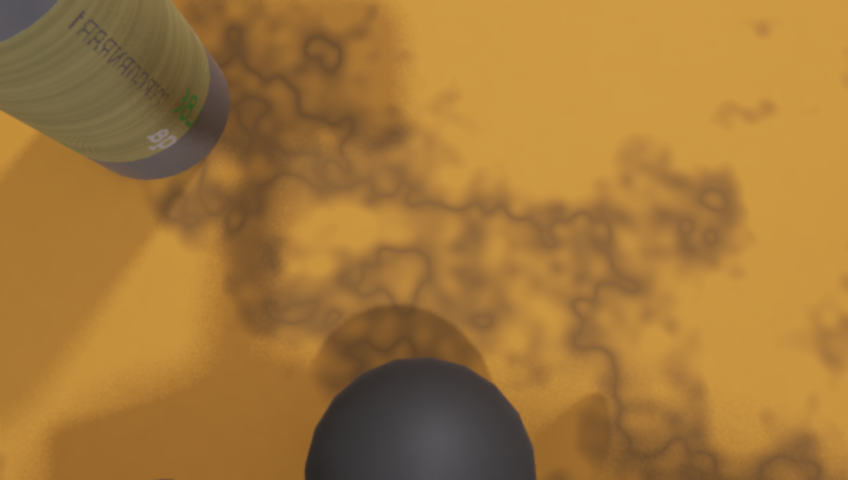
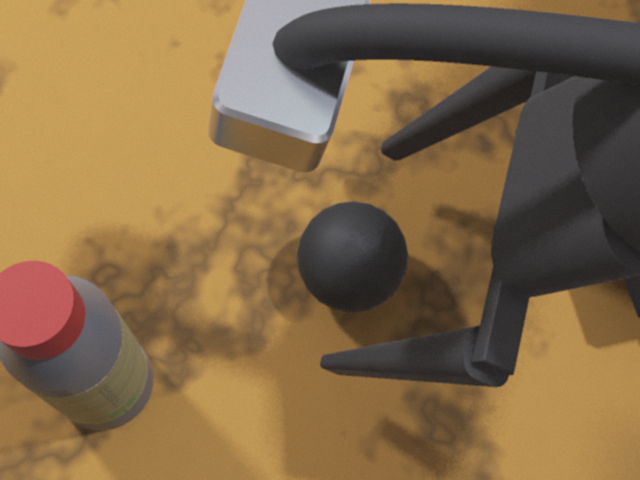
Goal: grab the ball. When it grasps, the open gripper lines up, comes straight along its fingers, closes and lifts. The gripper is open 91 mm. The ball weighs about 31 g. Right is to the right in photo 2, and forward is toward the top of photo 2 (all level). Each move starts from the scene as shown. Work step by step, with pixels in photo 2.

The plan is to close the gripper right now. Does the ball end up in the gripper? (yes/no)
Open fingertips: (332, 358) and (388, 157)
Their height above the table: 29 mm
Way in: clear.
The fingers overlap it by 16 mm from their tips.
Width at the pads: 43 mm
Once gripped, the pads press on it about 15° from head-on.
Weight: about 31 g
Center of mass: (352, 256)
The pads can hold that.
Answer: yes

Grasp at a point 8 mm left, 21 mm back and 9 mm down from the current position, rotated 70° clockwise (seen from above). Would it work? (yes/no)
Open fingertips: (231, 316) and (451, 299)
Their height above the table: 20 mm
Way in: clear.
The fingers overlap it by 10 mm from their tips.
They only catch its edge, so the first finger pushes it aside.
Answer: no
